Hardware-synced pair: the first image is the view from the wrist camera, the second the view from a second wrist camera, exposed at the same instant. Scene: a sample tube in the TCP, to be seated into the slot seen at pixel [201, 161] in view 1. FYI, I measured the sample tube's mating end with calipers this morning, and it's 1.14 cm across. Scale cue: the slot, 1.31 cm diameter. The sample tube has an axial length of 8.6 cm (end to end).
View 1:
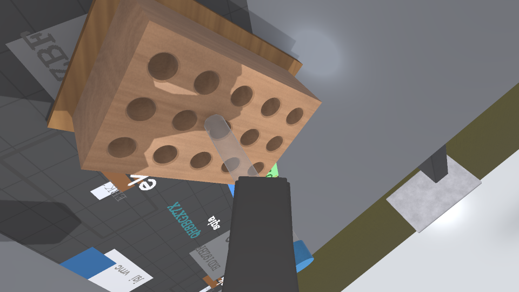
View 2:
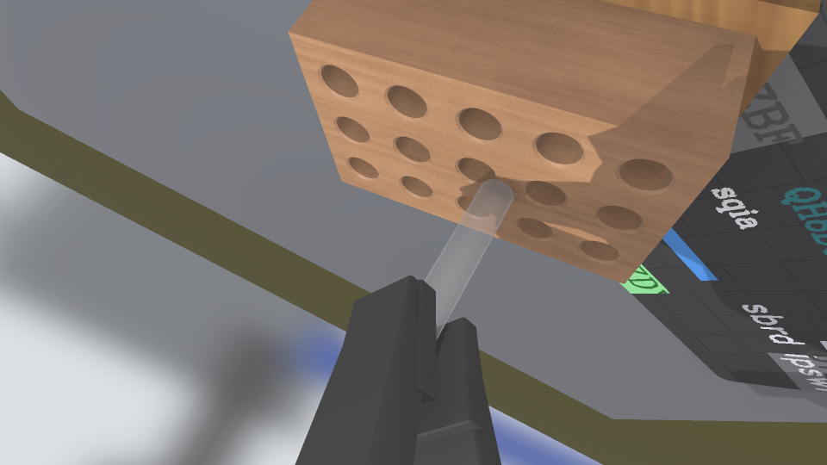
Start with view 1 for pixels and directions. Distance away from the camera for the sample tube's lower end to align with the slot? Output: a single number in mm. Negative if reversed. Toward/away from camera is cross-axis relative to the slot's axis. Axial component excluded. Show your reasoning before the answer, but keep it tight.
View 1: tip at (213, 121), slot at (201, 161)
View 2: tip at (498, 190), slot at (478, 126)
Let g be the gap along the axis, d the offset away from view 1's camera, and s the offset to the right in view 1
s ≈ 16.9 mm
In view 1 it looks -15.8 mm out along the axis: 0.75 g + 0.66 d - 0.04 s = -15.8
In view 2 it looks 15.6 mm out along the axis: 0.8 g - 0.24 d + 0.56 s = 15.6
Solving: g = 0.6 mm, d = -23.6 mm
Final answer: 23.6

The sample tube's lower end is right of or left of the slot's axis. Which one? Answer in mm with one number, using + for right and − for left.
16.9
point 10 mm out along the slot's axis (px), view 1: (207, 172)
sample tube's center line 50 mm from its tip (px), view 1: (256, 194)
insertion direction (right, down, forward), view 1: [-0.47, -0.63, 0.61]
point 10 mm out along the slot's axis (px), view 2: (465, 152)
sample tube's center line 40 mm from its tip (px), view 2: (443, 286)
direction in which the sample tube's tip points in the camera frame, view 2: [0.48, -0.75, 0.45]
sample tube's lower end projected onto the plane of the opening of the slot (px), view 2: (499, 188)
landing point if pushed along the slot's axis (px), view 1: (212, 120)

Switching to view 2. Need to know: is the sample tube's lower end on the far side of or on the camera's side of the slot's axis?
far side

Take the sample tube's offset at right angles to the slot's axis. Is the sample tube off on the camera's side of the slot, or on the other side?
the other side

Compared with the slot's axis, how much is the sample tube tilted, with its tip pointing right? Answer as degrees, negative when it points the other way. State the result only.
5

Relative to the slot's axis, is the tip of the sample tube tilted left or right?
right
